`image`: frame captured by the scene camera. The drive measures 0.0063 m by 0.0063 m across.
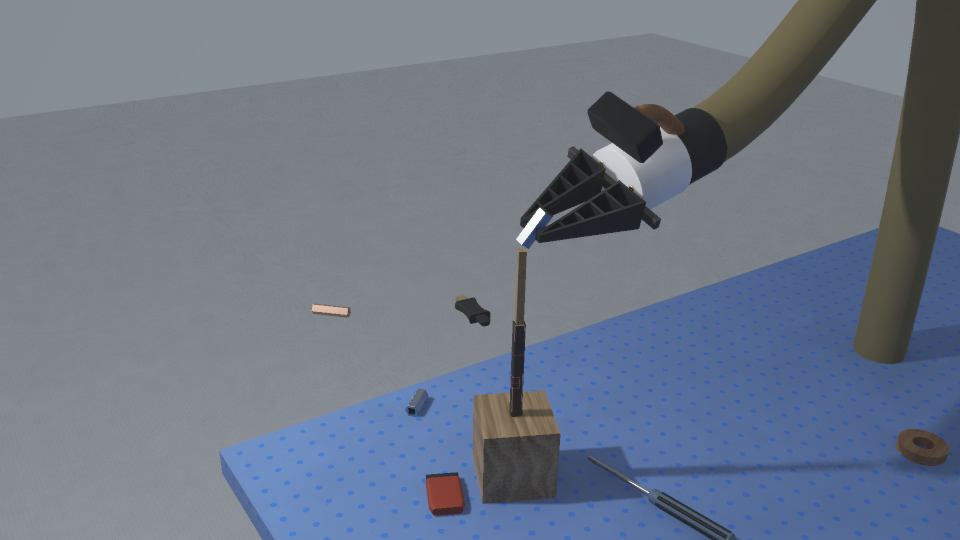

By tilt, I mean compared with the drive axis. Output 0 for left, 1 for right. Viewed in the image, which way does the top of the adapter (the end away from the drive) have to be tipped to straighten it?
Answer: 0
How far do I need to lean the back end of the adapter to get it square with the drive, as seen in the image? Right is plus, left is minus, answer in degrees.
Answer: -33.4°
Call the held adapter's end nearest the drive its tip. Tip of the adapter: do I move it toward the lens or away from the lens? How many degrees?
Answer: Away from the lens, 9.3°
